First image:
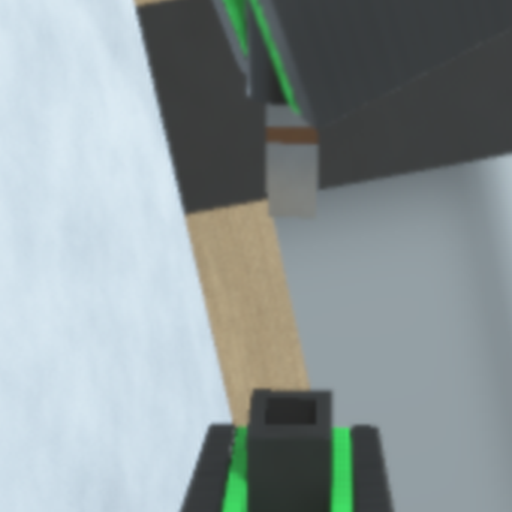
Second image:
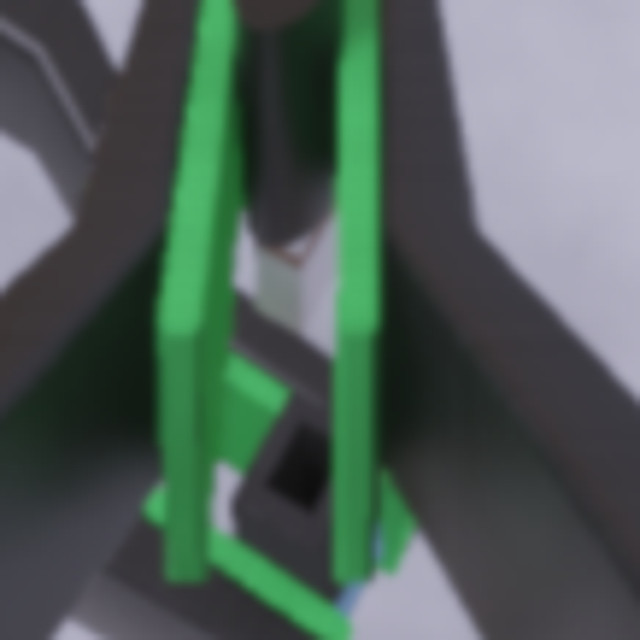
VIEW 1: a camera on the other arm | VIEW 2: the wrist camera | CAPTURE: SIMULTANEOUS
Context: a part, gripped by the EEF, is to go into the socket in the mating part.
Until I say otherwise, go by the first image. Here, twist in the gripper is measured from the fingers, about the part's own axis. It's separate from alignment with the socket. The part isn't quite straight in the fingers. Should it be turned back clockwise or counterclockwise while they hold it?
It should be turned back counterclockwise, 28.4 degrees.
